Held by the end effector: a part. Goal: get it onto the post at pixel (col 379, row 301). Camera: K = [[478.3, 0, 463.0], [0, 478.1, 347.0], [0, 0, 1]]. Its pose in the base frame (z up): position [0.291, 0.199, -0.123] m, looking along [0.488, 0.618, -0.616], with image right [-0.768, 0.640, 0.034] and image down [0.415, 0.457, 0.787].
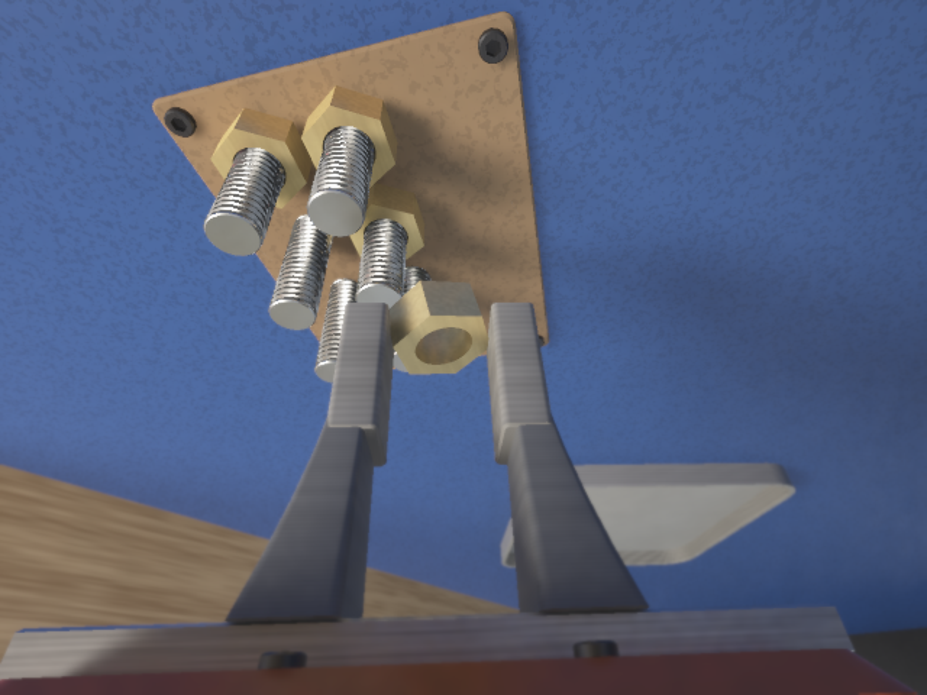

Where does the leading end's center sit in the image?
[434, 312]
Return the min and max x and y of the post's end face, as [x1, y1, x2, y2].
[355, 284, 402, 316]
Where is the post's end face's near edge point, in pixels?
[379, 284]
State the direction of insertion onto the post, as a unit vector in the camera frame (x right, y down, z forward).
[-0.03, -0.79, 0.62]
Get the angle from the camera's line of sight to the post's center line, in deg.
47°
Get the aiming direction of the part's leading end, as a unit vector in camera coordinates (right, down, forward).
[-0.24, -0.77, 0.59]
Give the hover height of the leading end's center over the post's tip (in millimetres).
10.2 mm
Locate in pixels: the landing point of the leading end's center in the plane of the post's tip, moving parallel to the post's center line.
[434, 280]
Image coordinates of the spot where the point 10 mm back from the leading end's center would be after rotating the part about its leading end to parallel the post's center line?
[433, 346]
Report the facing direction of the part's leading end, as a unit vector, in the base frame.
[0.16, -0.14, -0.98]
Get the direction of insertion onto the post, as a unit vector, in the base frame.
[0.00, 0.00, -1.00]
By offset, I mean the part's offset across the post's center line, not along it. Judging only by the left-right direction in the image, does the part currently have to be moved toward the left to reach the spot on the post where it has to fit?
Yes
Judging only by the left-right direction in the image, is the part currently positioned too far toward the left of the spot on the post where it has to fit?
No
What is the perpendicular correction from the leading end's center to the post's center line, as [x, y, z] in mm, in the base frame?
[15.0, -3.9, 0.0]
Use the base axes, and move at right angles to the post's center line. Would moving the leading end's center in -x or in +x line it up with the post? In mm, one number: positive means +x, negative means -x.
15.0
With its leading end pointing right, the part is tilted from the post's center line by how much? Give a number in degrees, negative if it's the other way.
-12
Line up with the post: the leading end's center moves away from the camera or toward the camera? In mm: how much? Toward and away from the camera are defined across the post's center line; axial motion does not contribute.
away, 8.5 mm
